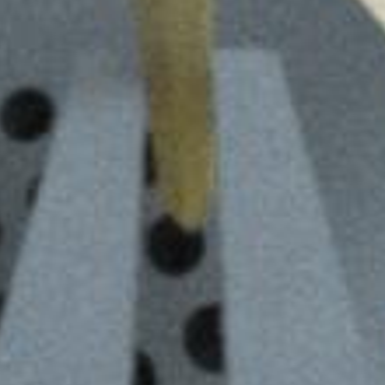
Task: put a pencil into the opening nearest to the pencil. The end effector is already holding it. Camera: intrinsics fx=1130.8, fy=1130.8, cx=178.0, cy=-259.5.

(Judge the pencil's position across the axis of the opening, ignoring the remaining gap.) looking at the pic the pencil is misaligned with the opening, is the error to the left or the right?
to the right
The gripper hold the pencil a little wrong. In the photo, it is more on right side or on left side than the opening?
Right side
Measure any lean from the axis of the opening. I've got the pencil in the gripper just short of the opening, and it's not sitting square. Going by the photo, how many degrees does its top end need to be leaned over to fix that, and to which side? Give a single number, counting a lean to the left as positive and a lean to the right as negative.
-2°
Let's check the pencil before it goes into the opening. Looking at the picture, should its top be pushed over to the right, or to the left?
Right
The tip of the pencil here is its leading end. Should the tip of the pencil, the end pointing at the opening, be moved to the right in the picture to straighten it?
No
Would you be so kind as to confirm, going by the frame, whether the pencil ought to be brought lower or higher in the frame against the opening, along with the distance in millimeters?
Lower, 2.1 mm
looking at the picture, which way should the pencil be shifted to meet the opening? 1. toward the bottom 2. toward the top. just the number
1
